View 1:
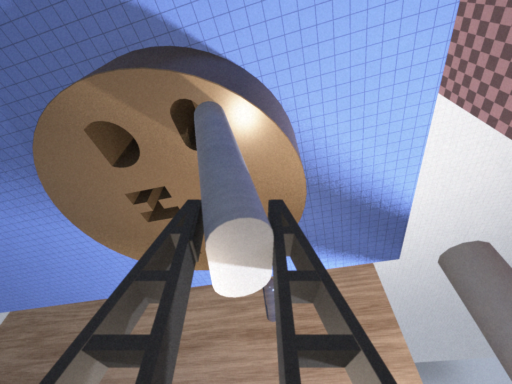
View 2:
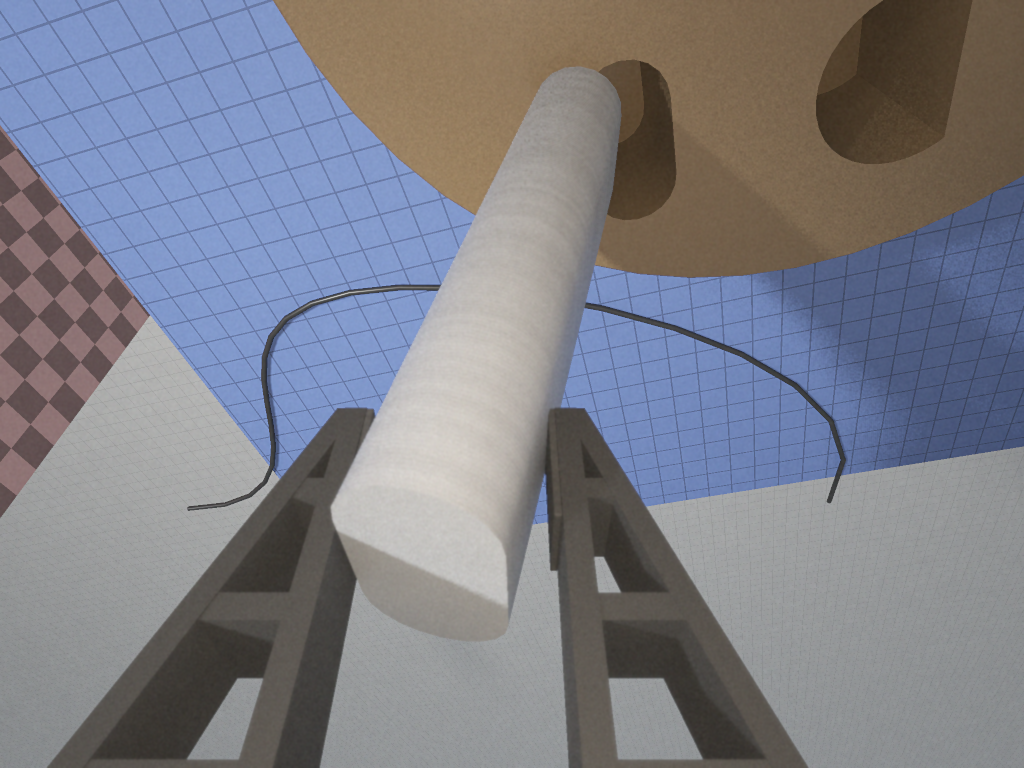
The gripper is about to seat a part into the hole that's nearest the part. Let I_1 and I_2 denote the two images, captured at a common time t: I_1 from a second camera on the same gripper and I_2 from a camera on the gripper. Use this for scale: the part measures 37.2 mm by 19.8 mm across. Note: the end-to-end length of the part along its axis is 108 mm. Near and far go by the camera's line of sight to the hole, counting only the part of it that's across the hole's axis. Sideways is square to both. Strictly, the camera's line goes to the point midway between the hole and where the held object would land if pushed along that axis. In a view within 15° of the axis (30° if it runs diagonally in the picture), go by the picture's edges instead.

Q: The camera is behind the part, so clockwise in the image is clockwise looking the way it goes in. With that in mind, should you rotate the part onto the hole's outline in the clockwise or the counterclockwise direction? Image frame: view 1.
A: Rotate it in the counterclockwise direction.

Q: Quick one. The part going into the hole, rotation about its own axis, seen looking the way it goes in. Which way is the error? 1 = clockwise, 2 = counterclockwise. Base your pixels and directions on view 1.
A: 1

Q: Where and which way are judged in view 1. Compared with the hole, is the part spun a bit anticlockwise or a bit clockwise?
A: clockwise

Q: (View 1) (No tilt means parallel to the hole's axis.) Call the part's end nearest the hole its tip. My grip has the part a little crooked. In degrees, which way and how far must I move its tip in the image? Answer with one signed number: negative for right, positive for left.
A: -10°

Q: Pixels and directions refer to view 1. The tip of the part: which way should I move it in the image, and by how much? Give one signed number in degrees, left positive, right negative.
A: -10°

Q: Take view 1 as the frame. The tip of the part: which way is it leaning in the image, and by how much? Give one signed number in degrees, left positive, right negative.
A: 10°

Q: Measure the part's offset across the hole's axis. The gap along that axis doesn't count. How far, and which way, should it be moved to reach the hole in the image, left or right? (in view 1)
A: 12.2 mm left

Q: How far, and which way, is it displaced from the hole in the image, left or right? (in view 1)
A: 12.2 mm right

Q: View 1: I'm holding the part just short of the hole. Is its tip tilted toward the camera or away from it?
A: Away from the camera.
